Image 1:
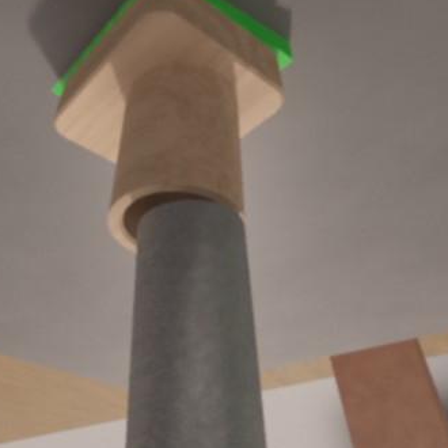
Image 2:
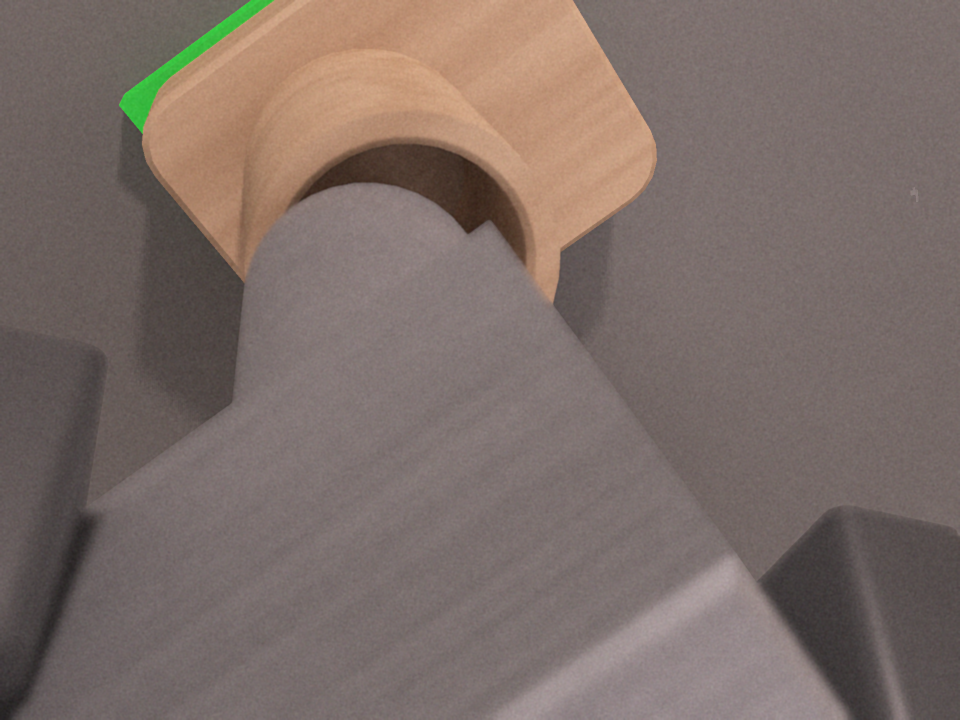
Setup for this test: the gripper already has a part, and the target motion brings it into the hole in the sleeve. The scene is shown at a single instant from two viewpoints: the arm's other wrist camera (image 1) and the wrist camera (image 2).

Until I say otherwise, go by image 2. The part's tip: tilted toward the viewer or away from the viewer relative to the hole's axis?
away
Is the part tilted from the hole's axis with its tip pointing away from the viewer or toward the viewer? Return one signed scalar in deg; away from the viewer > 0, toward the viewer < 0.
3.2
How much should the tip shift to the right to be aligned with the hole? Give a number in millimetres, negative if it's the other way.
5.0
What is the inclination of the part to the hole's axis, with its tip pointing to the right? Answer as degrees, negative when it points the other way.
0.5
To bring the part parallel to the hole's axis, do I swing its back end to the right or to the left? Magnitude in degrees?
right, 0.5°
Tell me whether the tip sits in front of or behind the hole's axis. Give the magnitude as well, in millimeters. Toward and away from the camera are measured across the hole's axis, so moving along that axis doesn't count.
behind, 1.0 mm
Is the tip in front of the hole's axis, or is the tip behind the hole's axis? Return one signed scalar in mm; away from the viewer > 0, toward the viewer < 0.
1.0
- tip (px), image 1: (191, 229)
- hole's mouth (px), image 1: (176, 226)
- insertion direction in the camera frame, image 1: [0.04, -0.72, 0.69]
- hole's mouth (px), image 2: (406, 269)
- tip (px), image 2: (366, 303)
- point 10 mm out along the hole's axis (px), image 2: (419, 302)
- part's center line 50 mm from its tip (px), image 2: (422, 539)
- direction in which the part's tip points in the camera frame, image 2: [-0.16, -0.34, 0.93]
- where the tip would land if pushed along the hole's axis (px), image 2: (363, 292)
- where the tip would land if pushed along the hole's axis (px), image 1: (191, 218)
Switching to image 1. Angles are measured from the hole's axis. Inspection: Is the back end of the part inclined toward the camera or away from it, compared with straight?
The back end is inclined 2.4° away from the camera.
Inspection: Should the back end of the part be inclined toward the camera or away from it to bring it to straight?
The back end should be inclined 2.4° toward the camera.
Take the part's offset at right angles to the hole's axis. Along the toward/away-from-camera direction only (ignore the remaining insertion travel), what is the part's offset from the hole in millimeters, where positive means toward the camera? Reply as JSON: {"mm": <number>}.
{"mm": 3.6}
